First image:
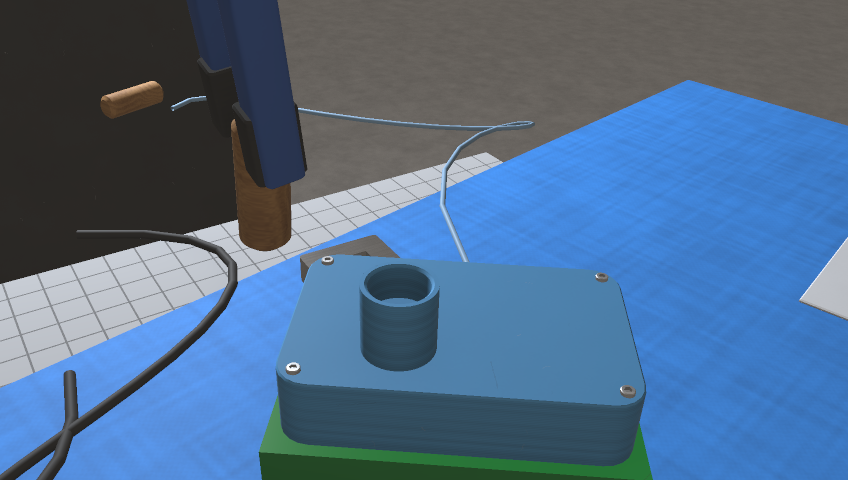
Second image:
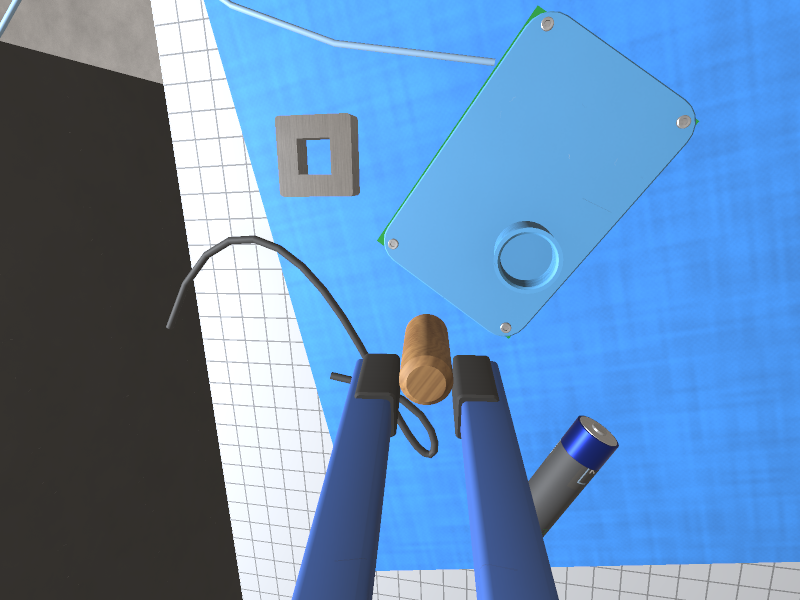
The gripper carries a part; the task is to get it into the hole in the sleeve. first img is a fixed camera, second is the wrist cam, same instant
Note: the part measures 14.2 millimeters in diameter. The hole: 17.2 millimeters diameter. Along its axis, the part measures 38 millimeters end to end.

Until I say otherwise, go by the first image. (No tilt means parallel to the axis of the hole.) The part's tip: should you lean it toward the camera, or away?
toward

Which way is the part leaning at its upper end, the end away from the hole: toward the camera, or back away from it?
Toward the camera

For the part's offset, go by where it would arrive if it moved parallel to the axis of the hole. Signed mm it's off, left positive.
35.3 mm

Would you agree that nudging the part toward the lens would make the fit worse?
No

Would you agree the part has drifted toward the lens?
No

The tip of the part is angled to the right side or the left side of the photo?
It is angled to the left side.

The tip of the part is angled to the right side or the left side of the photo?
It is angled to the left side.
